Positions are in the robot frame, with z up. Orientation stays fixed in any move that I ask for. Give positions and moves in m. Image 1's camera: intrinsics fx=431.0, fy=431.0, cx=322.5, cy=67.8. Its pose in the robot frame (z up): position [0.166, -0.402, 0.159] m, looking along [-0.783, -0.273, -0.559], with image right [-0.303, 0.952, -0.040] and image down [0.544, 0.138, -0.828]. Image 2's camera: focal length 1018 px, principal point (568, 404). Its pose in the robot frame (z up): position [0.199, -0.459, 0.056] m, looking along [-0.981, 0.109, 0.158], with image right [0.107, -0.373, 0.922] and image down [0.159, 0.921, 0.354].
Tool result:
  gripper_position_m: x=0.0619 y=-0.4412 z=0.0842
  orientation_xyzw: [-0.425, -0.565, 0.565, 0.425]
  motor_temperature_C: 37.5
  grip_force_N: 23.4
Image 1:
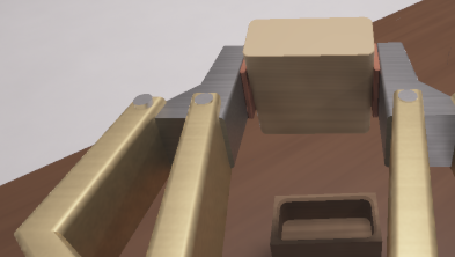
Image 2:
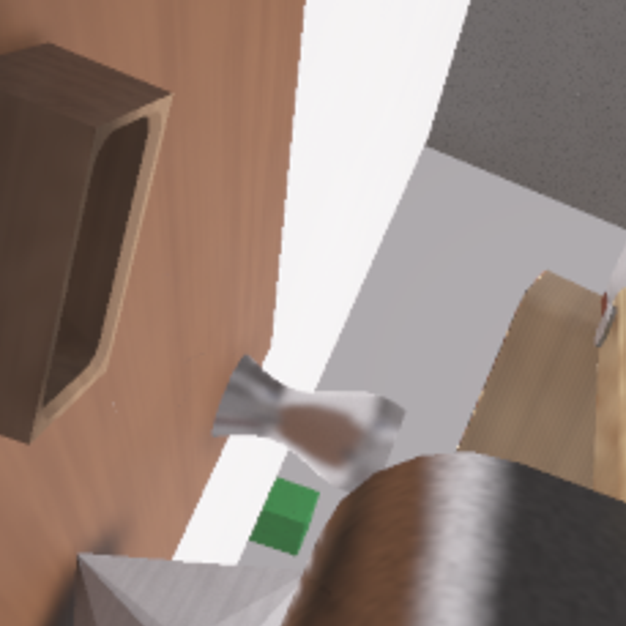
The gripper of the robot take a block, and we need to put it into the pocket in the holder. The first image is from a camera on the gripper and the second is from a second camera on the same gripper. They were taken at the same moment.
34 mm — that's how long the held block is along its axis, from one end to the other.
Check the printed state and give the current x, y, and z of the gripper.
x=0.0619 y=-0.4412 z=0.0842
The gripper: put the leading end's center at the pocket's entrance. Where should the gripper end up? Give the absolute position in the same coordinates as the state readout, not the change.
x=0.0635 y=-0.4392 z=0.0334
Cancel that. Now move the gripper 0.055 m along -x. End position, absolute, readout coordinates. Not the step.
x=0.0069 y=-0.4412 z=0.0842
